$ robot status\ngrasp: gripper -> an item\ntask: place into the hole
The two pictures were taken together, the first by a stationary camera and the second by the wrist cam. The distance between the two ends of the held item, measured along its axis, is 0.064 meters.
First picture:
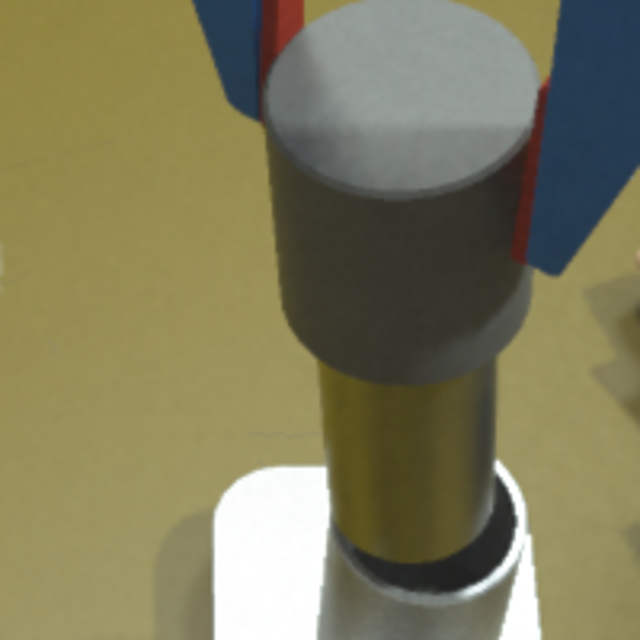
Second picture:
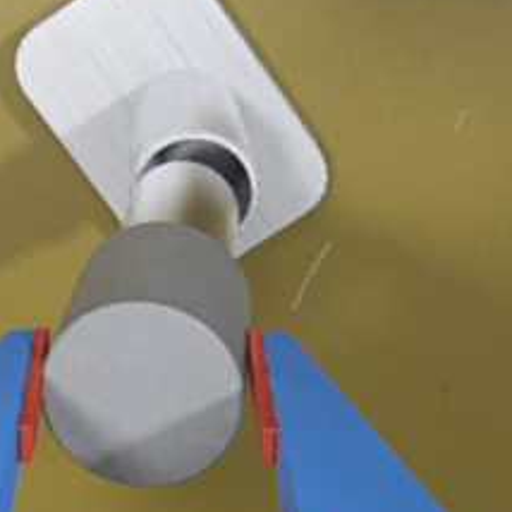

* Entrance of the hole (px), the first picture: [428, 515]
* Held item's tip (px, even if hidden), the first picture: [411, 501]
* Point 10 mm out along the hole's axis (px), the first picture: [437, 469]
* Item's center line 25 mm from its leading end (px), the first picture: [407, 363]
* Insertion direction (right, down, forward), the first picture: [0.00, 0.55, 0.83]
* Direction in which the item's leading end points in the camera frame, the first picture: [0.09, 0.60, 0.79]
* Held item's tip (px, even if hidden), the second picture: [184, 209]
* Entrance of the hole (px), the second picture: [194, 193]
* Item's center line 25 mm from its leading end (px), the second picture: [170, 268]
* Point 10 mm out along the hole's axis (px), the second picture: [196, 214]
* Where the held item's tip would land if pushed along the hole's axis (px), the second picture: [183, 202]
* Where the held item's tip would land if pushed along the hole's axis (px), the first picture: [408, 517]
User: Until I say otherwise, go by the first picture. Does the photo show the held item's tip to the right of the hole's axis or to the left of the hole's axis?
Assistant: Left
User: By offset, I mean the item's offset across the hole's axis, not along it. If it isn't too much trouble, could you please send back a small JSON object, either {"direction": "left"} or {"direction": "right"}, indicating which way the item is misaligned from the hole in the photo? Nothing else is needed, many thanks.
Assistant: {"direction": "left"}
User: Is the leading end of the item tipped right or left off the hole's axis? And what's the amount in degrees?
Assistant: 6° right
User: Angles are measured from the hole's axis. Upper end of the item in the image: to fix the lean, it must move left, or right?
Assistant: right
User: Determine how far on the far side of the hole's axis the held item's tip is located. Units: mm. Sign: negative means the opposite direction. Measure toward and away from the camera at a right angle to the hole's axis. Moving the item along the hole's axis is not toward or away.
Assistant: -0.7
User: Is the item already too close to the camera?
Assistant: Yes
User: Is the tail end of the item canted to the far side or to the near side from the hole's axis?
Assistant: Far side
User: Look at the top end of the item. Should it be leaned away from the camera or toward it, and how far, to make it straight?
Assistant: Toward the camera, 3 degrees
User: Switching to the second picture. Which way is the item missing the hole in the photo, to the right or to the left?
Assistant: It's missing it to the left.
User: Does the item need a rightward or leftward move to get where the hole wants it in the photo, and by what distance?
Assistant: Rightward, 1.9 mm
